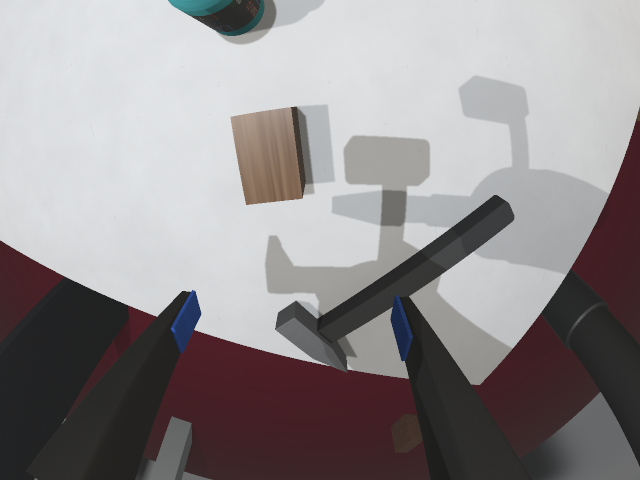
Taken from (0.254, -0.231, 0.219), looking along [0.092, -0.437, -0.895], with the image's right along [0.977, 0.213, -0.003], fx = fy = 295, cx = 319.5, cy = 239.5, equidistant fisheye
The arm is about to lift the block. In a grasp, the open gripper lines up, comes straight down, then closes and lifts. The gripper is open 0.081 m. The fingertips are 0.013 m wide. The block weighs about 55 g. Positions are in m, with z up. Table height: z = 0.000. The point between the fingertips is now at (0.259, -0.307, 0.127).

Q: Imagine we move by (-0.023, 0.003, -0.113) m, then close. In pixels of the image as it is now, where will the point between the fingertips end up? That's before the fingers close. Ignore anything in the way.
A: (276, 198)

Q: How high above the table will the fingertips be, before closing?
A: 0.014 m

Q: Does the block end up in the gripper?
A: No
